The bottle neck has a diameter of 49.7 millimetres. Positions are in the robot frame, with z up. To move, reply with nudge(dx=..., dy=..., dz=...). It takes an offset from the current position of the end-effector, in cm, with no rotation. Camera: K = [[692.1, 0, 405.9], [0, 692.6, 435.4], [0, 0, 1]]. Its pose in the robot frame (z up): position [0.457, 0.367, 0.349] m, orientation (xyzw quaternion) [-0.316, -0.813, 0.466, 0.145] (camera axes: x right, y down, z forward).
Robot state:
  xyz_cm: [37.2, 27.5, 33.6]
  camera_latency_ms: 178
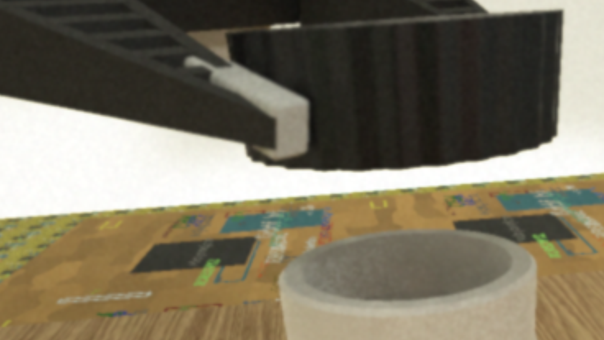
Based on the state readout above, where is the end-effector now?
[37.2, 27.5, 33.6]
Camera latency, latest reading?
178 ms
